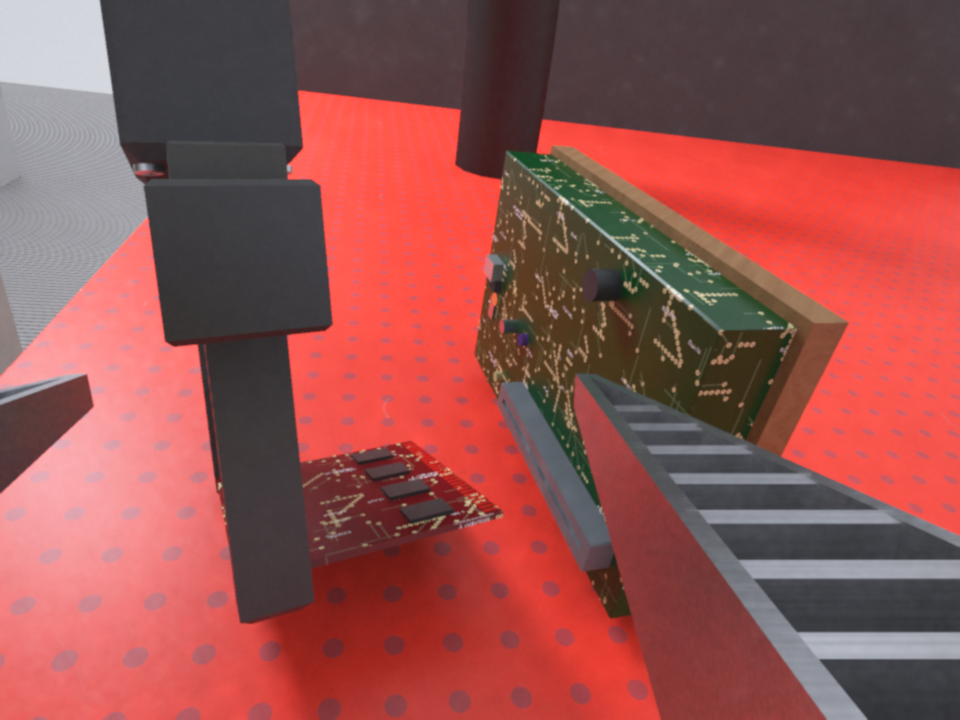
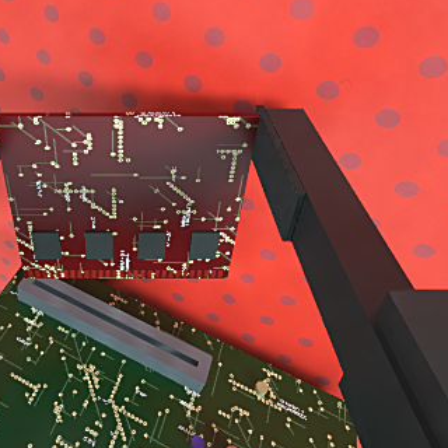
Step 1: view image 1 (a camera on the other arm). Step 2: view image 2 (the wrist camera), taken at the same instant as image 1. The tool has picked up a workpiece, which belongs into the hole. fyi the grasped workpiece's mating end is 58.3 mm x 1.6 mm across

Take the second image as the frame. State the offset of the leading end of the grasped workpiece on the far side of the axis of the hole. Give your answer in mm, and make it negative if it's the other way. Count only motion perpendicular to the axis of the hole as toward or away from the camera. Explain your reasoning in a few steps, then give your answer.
The second image: leading end at (125, 276), hole at (111, 320)
The first image: leading end at (450, 472), hole at (535, 463)
Let g be the gap along the axis, d the offset away from the second image's camera, and s the offset to the right in the second image
s ≈ 1.0 mm
In the second image it looks 12.3 mm out along the axis: 0.48 g + 0.88 d - 0.01 s = 12.3
In the first image it looks 22.6 mm out along the axis: 0.92 g + 0.2 d + 0.32 s = 22.6
Solving: g = 24.0 mm, d = 0.9 mm
So: +0.9

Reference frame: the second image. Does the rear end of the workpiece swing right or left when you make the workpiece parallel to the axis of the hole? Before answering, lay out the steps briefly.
Leading end at (125, 276)
50 mm back along its center line: (125, 135)
If it were straight, that would be at (158, 147)
The difference has a component of 34.4 px left
At about 4.48 px/mm, that's 34.4 / 4.48 = 7.7 mm
Its rear end leans asin(7.7 / 50) = 9° that way, so its leading end points right
So: Right

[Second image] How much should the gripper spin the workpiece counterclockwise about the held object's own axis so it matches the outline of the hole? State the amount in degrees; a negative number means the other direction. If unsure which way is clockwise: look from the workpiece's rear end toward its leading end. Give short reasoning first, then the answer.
Across its leading end, its midline runs from (28, 276) to (223, 276)
Matched to the hole, that would run from (42, 246) to (222, 311)
So it's rolled about 23° counterclockwise
So: -23

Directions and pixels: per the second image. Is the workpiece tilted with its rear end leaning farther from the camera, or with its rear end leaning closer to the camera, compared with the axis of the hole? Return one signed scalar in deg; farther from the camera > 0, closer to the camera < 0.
+2

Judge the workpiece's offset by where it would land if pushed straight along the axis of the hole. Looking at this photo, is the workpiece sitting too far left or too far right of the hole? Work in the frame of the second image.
It's sitting too far right.

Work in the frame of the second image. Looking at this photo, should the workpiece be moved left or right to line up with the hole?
It should be moved left.

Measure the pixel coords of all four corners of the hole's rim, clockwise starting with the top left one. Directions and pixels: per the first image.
(503, 399), (579, 542), (577, 548), (502, 403)

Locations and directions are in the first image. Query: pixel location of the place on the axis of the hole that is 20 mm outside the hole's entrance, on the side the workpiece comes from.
(466, 470)

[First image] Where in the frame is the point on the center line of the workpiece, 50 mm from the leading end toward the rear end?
(251, 517)

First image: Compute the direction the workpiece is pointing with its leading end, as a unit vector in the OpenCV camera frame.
[0.90, -0.12, 0.42]

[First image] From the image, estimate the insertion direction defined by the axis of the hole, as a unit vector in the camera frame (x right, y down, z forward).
[0.95, -0.03, 0.30]

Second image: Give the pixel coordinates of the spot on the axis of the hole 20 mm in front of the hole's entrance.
(120, 286)

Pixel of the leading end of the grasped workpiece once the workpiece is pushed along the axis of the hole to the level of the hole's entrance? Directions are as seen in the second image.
(115, 319)

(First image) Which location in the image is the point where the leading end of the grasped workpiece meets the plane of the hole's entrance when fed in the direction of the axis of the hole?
(534, 464)
